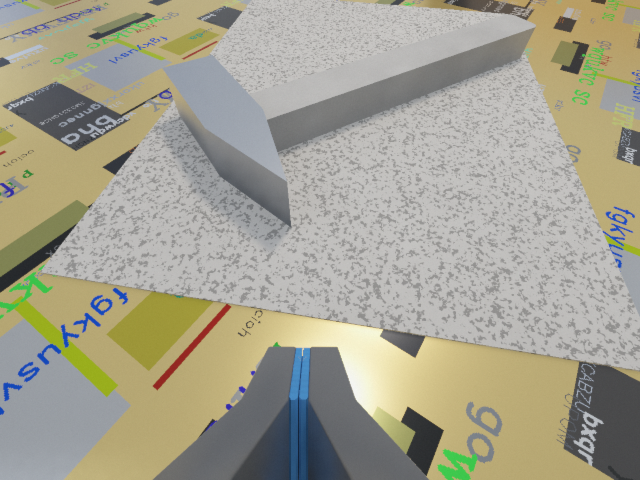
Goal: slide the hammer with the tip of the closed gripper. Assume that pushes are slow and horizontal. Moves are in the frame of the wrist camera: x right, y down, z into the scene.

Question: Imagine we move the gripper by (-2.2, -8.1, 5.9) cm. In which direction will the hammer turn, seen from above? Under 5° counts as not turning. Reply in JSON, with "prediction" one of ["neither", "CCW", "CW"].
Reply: {"prediction": "CCW"}
